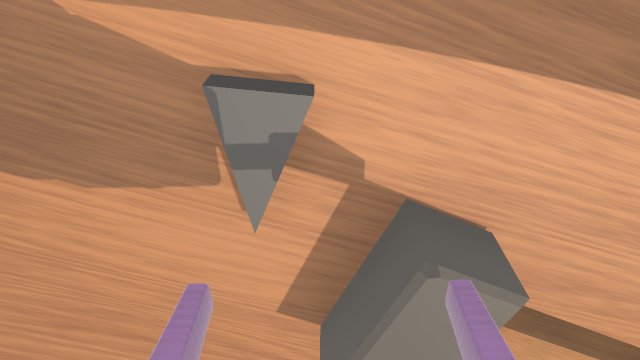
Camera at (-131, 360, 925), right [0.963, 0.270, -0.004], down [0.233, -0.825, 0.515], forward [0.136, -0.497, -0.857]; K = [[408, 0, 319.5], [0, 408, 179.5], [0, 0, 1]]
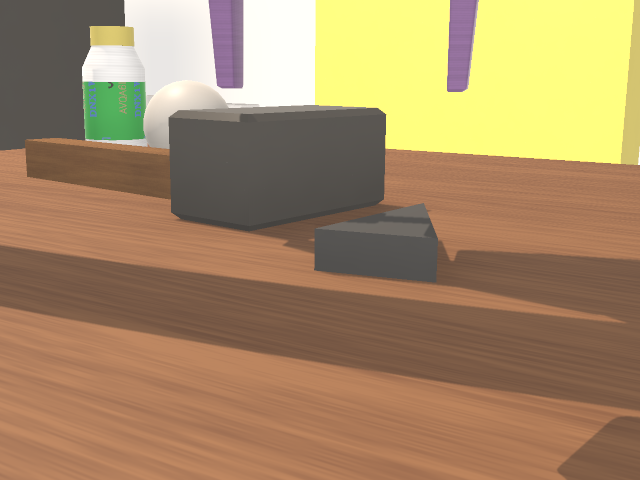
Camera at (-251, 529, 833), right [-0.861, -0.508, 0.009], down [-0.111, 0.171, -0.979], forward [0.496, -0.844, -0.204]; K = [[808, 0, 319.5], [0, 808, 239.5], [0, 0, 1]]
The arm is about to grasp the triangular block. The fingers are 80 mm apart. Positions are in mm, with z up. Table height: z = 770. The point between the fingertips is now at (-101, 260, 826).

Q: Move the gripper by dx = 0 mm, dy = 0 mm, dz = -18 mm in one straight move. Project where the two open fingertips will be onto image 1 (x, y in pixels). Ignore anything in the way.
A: (221, 259) and (434, 256)

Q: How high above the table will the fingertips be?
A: 39 mm

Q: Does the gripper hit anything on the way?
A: Yes.

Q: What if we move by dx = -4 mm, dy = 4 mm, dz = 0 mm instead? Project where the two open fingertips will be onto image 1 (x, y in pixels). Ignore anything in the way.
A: (199, 284) and (439, 281)

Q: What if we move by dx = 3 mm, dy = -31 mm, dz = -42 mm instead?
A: (229, 273) and (400, 271)

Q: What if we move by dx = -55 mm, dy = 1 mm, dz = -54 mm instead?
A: (114, 174) and (298, 171)

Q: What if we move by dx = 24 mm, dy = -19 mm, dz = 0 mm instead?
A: (269, 342) and (485, 339)

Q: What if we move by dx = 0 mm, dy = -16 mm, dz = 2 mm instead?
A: (203, 328) and (429, 325)

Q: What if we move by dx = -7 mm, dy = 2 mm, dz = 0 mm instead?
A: (191, 286) and (430, 282)

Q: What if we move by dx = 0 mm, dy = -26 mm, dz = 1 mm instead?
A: (201, 343) and (417, 340)
